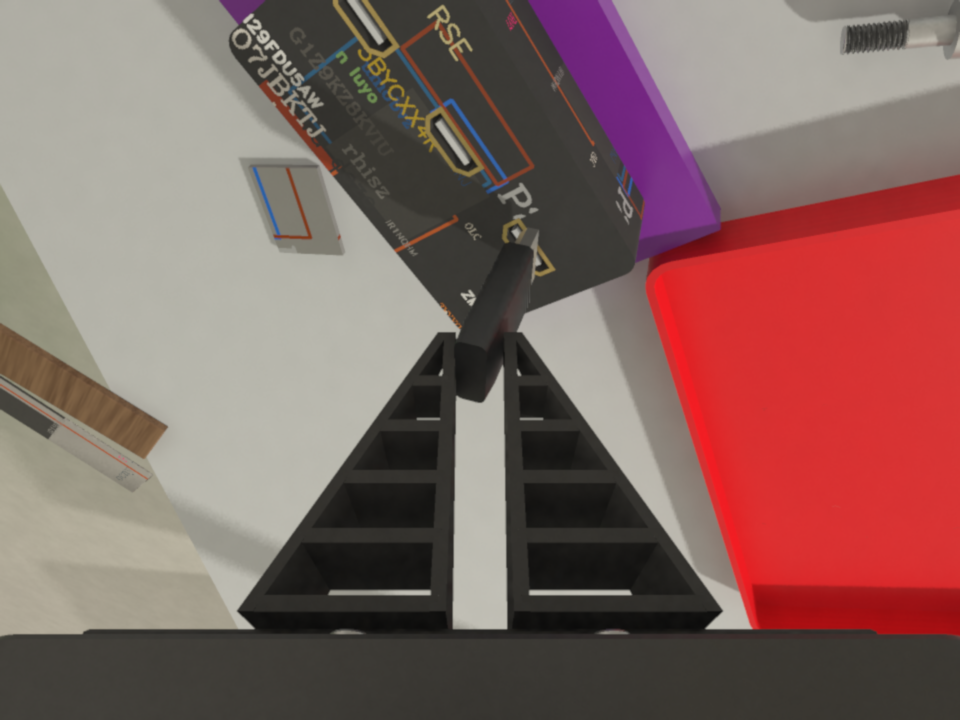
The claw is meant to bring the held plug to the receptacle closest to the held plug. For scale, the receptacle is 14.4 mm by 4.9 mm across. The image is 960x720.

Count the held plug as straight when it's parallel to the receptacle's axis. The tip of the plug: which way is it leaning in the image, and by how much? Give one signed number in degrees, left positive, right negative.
-3°
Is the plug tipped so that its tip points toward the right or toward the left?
Its tip points toward the right.
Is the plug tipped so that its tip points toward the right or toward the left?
Its tip points toward the right.
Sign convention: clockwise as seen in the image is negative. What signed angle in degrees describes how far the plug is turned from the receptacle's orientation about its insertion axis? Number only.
-37
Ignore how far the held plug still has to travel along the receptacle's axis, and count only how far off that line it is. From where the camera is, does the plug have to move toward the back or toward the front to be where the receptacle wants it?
back
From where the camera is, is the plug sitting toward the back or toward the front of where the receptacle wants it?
front
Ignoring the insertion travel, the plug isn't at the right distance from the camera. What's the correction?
Move it farther from the camera.
